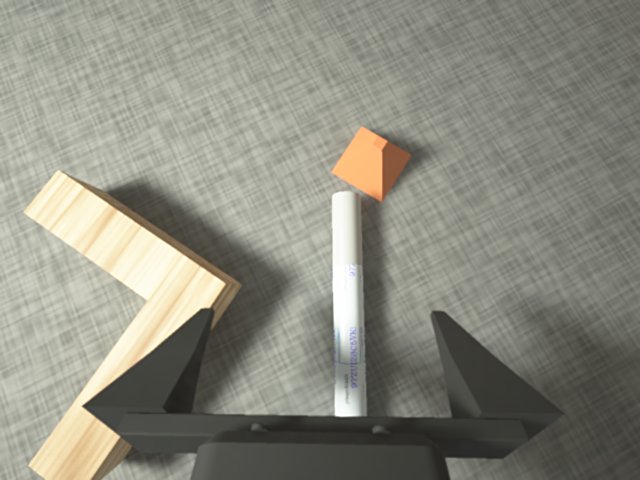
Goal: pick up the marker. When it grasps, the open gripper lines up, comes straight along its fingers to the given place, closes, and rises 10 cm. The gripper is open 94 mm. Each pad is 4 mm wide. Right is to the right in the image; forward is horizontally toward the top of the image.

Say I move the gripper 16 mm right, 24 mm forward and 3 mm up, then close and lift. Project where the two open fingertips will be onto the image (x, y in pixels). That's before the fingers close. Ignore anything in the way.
[251, 254] and [467, 257]

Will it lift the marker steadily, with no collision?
No
